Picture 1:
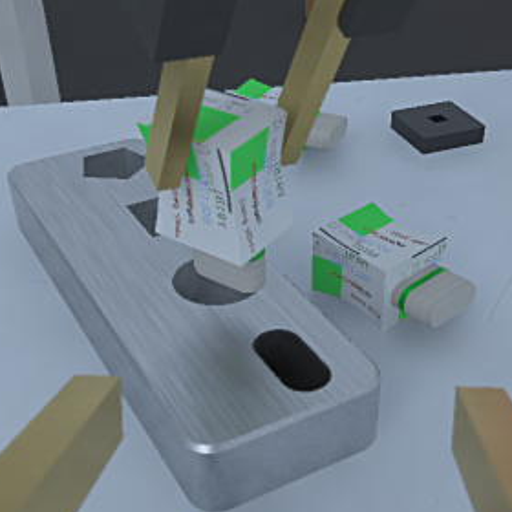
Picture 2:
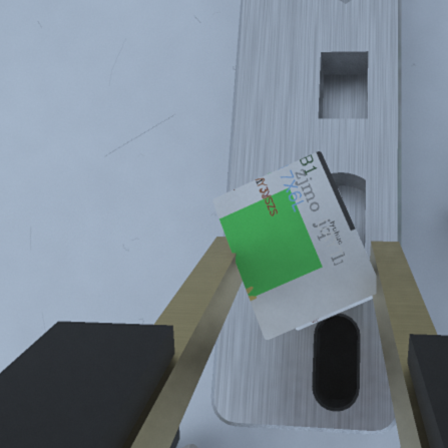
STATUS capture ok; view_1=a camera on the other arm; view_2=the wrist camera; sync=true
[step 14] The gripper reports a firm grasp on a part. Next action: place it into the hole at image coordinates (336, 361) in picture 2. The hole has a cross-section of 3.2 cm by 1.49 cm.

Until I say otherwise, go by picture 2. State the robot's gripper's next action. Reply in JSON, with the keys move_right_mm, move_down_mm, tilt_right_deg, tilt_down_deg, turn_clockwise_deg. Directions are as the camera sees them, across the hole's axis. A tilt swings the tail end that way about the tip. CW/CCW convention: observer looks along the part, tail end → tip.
{"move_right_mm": 2.8, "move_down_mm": 33.9, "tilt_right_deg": 4, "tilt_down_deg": -2, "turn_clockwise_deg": 25}
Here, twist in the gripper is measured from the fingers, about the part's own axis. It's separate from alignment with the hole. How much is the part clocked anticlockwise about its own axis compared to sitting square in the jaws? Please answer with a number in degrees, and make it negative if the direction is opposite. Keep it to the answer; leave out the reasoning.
24.7
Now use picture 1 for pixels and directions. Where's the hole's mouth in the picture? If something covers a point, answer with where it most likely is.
x=291, y=359
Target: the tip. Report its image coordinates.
x=230, y=275
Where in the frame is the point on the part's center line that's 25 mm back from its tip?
x=223, y=212
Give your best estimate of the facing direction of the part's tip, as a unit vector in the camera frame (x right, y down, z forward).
[0.04, 0.75, 0.66]
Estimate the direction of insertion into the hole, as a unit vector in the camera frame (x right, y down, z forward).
[0.01, 0.79, 0.62]
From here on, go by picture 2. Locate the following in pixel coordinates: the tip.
x=325, y=262
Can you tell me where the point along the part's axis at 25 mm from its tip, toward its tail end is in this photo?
x=314, y=256
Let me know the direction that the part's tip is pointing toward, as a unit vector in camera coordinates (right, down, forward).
[0.16, 0.18, 0.97]
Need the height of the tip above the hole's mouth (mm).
14.5
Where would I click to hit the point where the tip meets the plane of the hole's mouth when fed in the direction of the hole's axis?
x=327, y=266
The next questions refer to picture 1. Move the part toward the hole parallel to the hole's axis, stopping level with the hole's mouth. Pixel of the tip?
x=232, y=309
